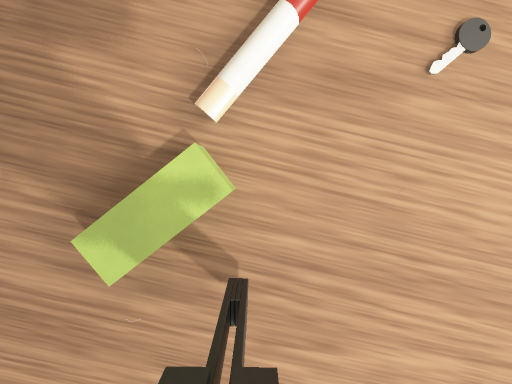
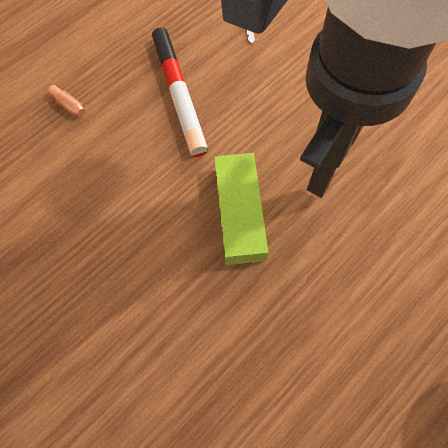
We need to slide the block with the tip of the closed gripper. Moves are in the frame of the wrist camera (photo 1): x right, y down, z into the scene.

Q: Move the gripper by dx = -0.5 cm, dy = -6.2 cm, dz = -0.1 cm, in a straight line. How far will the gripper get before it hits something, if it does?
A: About 4.7 cm
